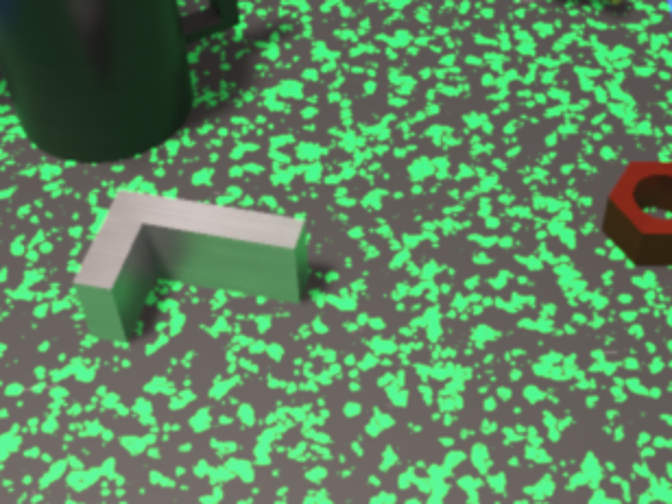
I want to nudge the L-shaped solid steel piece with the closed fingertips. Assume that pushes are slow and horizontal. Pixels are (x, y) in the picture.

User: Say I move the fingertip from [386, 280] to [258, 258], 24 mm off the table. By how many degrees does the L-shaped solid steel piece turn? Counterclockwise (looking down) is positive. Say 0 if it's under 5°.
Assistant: 0
